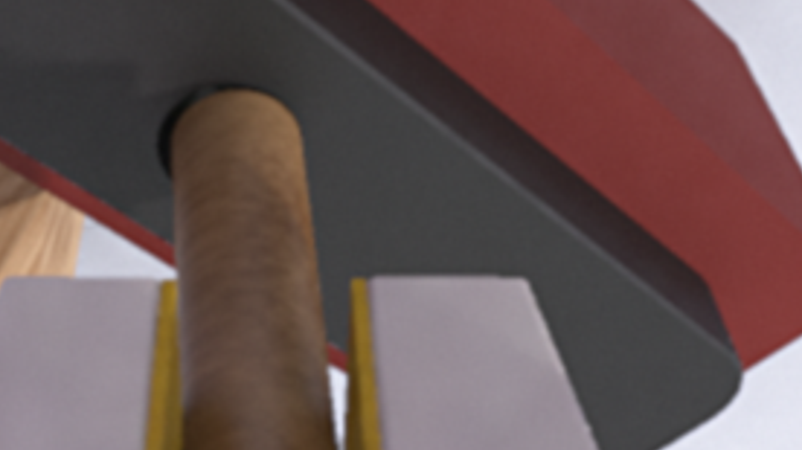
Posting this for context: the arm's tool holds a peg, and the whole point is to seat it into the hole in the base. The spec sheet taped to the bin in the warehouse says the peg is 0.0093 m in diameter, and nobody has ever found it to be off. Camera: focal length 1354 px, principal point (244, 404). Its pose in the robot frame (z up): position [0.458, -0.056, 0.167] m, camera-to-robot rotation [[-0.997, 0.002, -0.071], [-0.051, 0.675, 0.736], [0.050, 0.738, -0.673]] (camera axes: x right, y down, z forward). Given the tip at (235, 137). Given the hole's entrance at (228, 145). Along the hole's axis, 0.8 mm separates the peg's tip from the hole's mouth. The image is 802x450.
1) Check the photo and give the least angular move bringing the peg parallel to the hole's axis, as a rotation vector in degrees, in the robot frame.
[0, 0, 0]
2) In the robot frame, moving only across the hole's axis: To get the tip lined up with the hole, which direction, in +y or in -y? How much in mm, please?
+y, 1.4 mm
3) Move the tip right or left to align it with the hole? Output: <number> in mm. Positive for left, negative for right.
0.6
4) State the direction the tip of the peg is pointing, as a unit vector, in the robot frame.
[0.00, 0.00, -1.00]
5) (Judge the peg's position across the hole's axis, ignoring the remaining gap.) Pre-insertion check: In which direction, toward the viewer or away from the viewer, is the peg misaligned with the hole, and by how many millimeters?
Toward the viewer, 1.3 mm
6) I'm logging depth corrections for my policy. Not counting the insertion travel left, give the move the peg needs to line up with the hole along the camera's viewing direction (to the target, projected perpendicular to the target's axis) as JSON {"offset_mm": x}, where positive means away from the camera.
{"offset_mm": 1.3}
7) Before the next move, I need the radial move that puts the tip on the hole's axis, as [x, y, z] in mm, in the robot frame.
[0.4, 1.4, 0.0]
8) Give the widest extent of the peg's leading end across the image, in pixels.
101 px
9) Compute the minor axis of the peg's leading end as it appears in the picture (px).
82 px
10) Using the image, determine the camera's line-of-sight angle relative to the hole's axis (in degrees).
37°
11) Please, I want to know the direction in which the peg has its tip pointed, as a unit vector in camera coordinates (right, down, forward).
[-0.05, -0.74, 0.67]
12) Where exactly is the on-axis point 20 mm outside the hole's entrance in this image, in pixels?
(241, 334)
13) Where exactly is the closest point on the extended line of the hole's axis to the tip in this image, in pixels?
(229, 152)
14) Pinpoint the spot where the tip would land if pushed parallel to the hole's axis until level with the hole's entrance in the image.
(235, 130)
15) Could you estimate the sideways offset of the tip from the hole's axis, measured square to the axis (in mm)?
1.4 mm
